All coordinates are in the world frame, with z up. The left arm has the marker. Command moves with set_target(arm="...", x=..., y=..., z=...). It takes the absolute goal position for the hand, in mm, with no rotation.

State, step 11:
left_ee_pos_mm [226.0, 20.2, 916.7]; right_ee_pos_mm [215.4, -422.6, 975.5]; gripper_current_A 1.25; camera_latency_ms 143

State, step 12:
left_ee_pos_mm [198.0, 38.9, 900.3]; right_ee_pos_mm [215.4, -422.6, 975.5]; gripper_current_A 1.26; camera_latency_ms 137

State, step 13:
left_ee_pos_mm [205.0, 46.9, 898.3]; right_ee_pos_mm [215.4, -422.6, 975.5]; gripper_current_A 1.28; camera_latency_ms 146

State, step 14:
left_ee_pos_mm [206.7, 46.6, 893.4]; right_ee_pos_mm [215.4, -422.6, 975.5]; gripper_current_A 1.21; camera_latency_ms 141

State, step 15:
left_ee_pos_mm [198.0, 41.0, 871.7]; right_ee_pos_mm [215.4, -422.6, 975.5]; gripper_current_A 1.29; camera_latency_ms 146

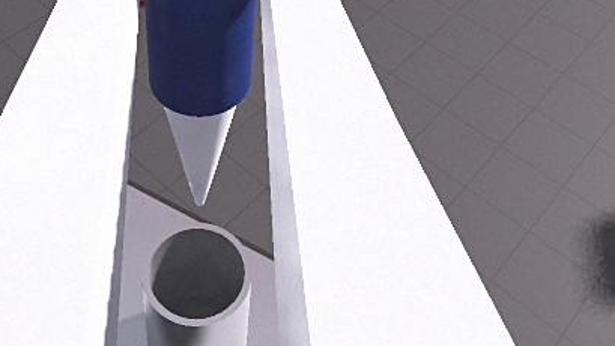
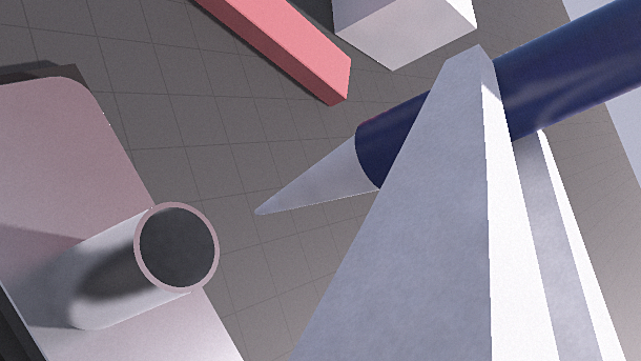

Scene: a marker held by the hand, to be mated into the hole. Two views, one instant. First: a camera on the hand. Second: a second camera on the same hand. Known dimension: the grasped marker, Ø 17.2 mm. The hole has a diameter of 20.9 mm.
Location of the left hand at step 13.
[205.0, 46.9, 898.3]
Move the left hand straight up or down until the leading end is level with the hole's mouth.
set_target(arm="left", x=198.0, y=41.0, z=845.6)
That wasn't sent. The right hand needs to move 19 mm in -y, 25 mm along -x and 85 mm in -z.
set_target(arm="right", x=190.4, y=-441.6, z=890.5)
